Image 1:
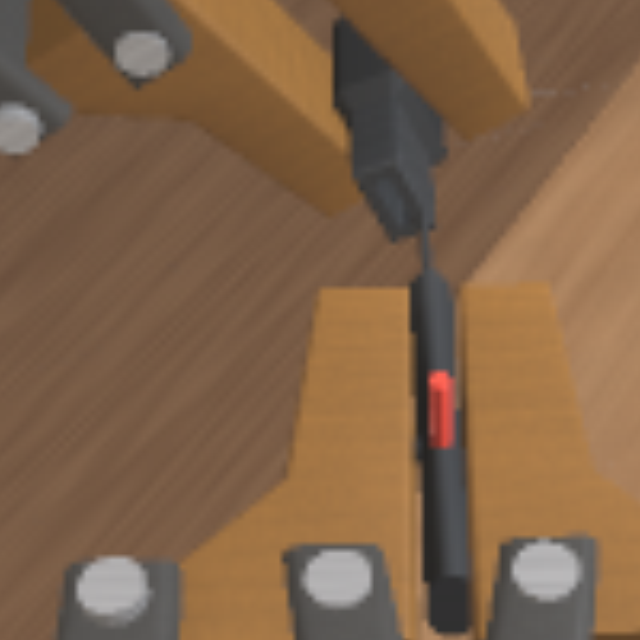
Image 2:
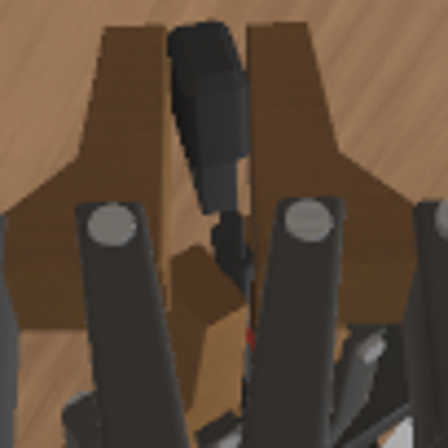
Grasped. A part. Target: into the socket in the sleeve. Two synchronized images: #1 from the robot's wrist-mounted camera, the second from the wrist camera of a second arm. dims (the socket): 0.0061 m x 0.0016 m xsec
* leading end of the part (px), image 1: (424, 235)
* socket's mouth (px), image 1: (394, 203)
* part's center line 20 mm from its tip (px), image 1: (437, 410)
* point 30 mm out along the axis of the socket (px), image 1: (407, 456)
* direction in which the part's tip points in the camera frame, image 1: [-0.09, -0.76, 0.64]
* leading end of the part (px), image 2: (231, 207)
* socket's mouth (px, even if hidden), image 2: (212, 187)
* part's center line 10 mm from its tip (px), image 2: (231, 252)
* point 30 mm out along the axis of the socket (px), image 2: (219, 323)
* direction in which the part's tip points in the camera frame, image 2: [0.01, -0.70, -0.72]
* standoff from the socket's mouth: 5 mm
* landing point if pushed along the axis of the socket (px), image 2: (230, 181)
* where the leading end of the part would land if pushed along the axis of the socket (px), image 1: (421, 197)

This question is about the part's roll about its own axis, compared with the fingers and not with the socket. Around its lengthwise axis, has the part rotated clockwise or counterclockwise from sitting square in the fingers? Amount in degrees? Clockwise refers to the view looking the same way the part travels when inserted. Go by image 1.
Unclear from this view: probably between 8° clockwise and 22° counterclockwise. A closer look or another angle would help.

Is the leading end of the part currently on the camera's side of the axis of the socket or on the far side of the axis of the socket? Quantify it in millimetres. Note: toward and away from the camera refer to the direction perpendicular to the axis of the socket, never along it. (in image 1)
1 mm to the camera's side

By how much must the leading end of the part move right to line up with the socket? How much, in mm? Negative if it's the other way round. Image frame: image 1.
-2

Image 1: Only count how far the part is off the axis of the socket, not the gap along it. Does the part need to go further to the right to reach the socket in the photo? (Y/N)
N

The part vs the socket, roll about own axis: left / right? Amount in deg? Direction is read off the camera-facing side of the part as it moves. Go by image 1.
Hard to tell from this view: somewhere between 2° right and 33° right. I'd look again from closer, or from another side.
